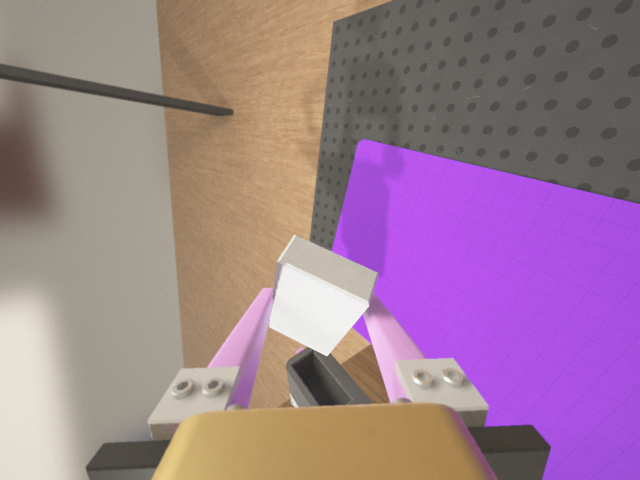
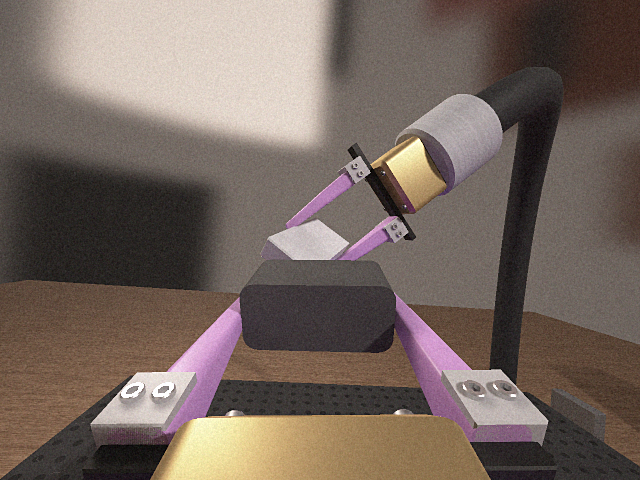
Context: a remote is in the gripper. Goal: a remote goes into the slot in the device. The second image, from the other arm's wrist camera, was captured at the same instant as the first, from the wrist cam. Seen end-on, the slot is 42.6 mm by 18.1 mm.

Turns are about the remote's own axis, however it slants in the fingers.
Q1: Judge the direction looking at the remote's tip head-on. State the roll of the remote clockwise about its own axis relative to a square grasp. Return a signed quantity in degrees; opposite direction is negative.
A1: -25
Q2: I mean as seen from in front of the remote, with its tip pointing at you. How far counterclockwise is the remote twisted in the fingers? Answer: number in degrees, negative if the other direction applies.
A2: 25
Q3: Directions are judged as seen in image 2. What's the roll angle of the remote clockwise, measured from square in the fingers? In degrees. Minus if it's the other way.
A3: -25
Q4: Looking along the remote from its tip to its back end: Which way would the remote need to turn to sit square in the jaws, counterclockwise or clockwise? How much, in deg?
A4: Clockwise, 25°
